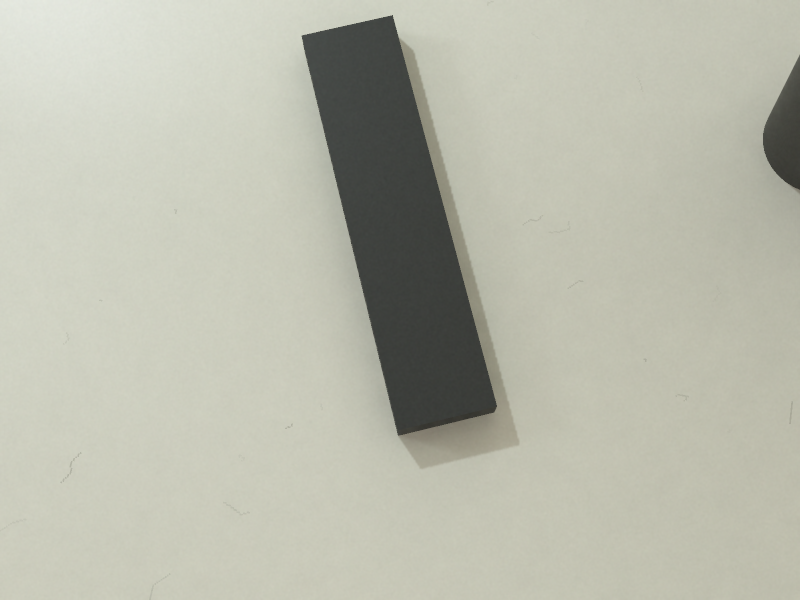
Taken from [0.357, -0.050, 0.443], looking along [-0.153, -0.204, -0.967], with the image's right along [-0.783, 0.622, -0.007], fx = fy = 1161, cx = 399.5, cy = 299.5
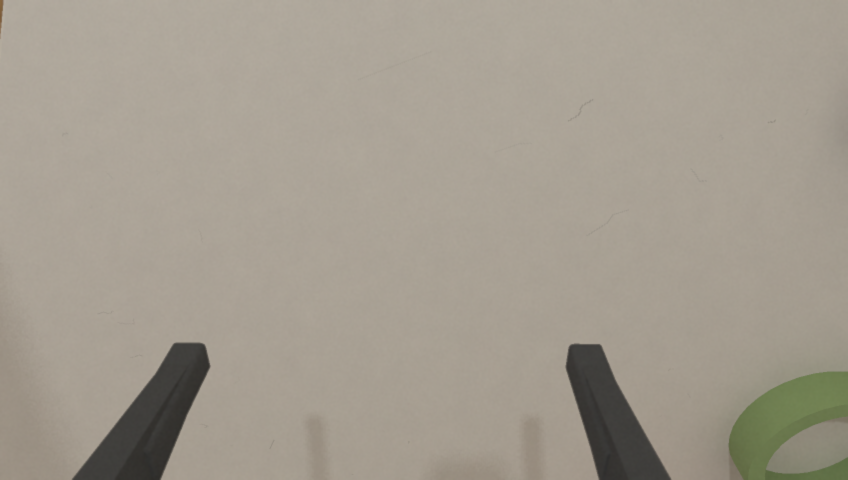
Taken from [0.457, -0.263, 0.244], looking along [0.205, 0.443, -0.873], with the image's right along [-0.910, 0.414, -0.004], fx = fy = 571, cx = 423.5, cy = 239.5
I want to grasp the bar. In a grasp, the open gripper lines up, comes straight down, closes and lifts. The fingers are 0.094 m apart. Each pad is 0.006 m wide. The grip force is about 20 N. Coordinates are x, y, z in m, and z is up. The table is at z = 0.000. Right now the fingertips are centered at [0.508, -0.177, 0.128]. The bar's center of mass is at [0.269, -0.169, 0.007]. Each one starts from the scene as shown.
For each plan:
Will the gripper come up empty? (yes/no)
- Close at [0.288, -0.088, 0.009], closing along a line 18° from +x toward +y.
yes
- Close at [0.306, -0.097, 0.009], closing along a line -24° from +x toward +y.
no
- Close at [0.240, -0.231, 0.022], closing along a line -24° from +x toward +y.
yes
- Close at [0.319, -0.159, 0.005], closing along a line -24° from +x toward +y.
yes
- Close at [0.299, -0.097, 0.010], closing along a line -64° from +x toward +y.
yes
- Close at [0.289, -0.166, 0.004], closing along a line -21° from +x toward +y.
no
